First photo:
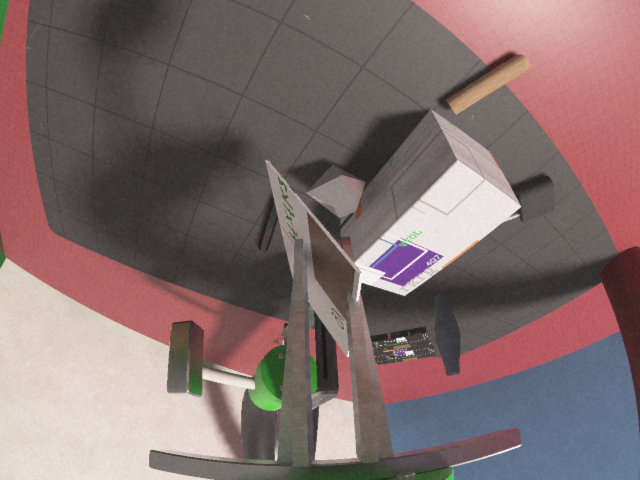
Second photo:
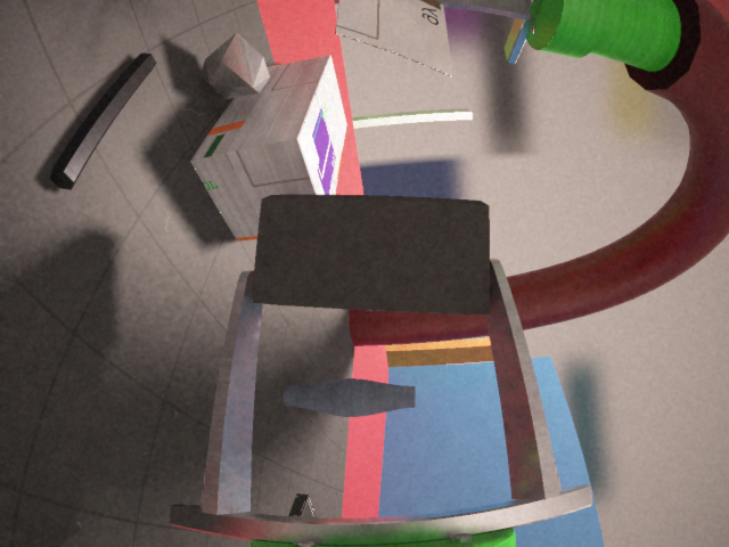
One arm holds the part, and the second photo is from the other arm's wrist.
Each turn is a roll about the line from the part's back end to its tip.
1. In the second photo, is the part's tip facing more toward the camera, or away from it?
toward
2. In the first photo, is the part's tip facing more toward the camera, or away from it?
away
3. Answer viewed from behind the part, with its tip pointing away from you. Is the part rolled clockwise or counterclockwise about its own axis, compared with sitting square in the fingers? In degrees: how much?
30 deg counterclockwise
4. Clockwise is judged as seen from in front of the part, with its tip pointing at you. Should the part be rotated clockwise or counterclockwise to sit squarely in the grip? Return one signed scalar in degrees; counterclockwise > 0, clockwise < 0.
30
